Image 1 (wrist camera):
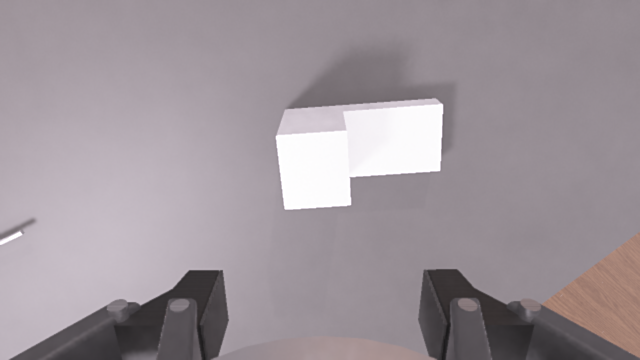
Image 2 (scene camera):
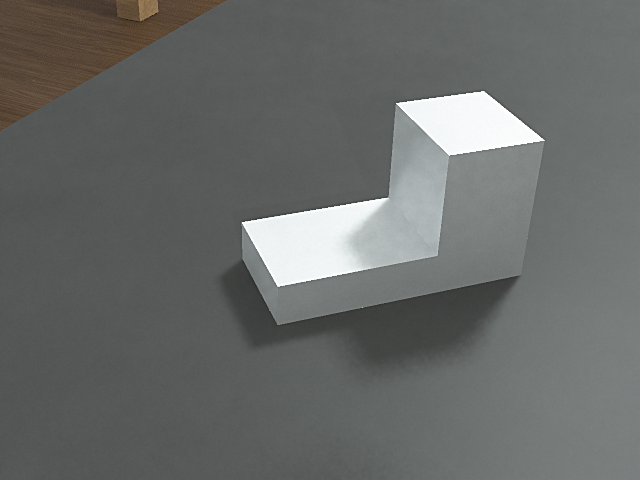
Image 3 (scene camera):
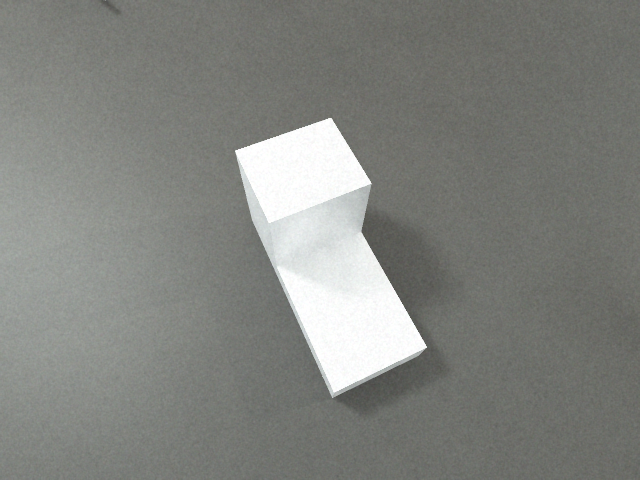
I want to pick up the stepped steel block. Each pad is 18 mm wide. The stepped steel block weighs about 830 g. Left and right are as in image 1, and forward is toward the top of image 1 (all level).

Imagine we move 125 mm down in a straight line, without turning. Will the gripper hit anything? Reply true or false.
false
